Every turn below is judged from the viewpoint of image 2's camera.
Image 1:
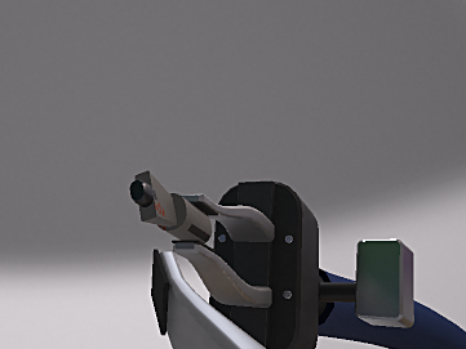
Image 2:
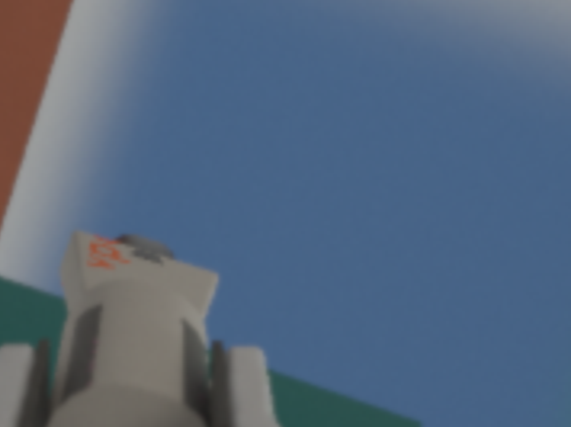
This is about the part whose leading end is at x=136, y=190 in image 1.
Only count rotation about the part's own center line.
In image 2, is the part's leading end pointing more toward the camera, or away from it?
away
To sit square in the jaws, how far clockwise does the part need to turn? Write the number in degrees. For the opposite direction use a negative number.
-17
